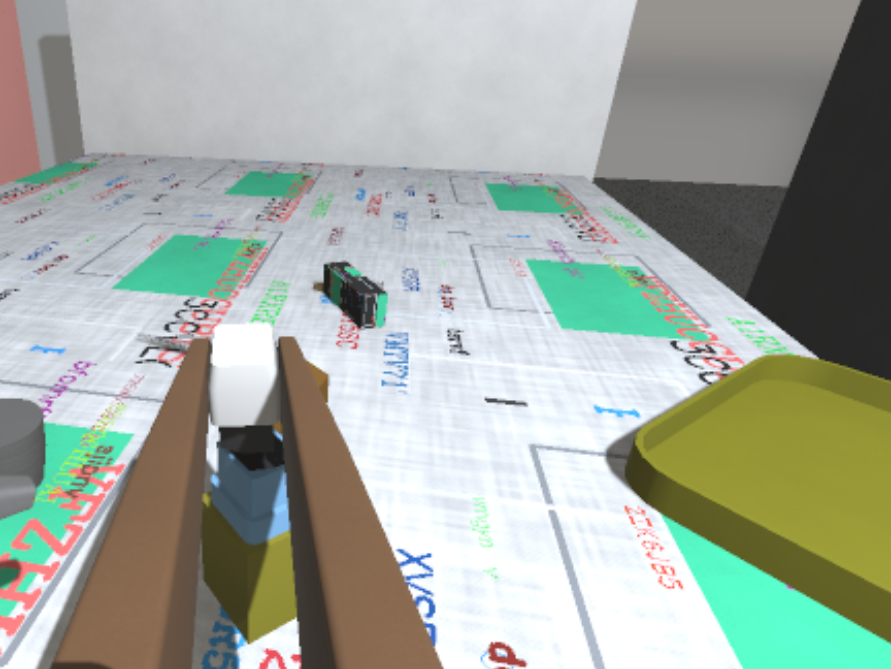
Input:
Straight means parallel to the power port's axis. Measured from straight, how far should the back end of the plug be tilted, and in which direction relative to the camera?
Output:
6°, away from the camera

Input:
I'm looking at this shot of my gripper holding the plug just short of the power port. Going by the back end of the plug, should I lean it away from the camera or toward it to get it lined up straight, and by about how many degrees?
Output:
Away from the camera, 6°

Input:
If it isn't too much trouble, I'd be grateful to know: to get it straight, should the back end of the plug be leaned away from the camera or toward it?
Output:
Away

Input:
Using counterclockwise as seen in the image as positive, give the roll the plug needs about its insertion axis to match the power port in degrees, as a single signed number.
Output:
31

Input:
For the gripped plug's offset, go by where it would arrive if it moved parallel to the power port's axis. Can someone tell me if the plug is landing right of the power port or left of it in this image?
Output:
It's landing left of it.

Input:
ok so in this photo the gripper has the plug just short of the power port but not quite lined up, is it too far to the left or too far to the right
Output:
too far to the left

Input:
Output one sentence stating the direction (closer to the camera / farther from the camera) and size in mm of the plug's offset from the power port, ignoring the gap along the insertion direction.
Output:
The plug is 3.2 mm farther from the camera.

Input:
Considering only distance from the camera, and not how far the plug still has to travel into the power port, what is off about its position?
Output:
It is too far from the camera

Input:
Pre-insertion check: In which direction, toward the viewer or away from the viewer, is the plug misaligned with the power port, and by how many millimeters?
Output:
Away from the viewer, 3.2 mm
